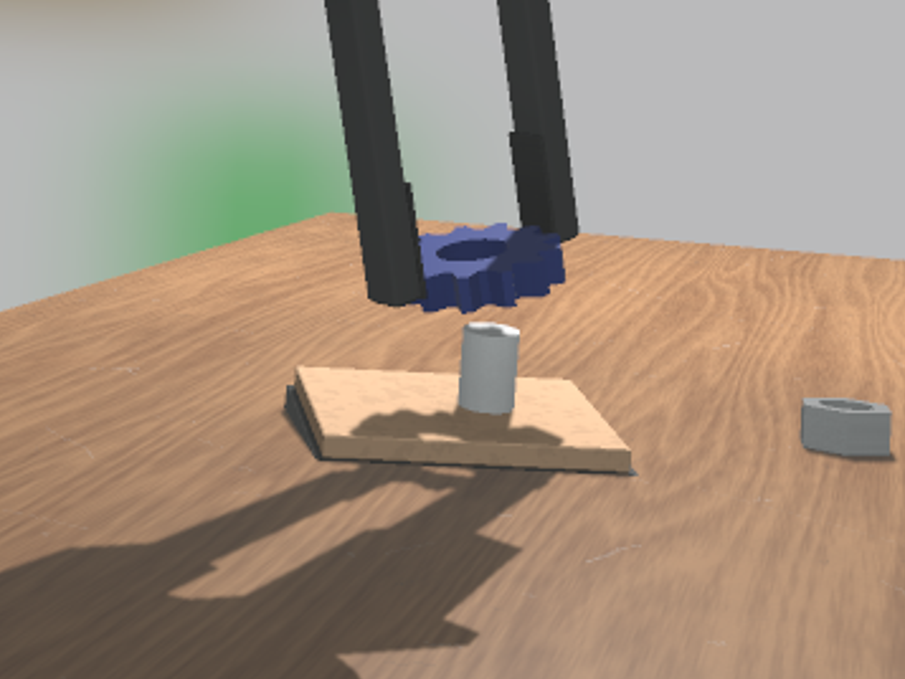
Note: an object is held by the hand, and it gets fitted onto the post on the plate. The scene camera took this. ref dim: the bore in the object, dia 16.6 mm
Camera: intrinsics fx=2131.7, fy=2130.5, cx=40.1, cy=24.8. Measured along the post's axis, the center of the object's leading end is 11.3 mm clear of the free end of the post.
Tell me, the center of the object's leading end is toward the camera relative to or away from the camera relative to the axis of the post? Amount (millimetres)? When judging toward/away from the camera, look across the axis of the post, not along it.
Unclear from this view: probably between 10 mm toward and 0 mm. I'd look again from closer, or from another side.
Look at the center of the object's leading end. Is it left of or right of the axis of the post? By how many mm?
left, 4 mm
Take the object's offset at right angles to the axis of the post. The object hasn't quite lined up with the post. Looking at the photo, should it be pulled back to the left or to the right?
It should be pulled back to the right.
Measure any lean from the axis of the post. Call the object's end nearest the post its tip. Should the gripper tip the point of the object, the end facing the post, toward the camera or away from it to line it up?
Toward the camera
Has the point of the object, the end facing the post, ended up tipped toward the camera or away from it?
Away from it
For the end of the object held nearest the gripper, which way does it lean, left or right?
left
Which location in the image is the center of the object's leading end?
(477, 284)
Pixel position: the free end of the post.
(491, 329)
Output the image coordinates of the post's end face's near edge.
(491, 336)
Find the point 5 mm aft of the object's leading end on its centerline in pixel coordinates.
(474, 263)
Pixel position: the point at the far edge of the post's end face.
(491, 323)
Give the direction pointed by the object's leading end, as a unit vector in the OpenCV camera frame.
[0.17, 0.97, 0.16]
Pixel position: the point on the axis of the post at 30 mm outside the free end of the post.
(501, 201)
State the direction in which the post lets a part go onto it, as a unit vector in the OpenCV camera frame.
[-0.05, 0.99, 0.12]
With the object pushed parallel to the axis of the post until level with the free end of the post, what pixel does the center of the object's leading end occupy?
(473, 332)
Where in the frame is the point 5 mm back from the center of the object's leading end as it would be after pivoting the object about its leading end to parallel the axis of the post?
(478, 262)
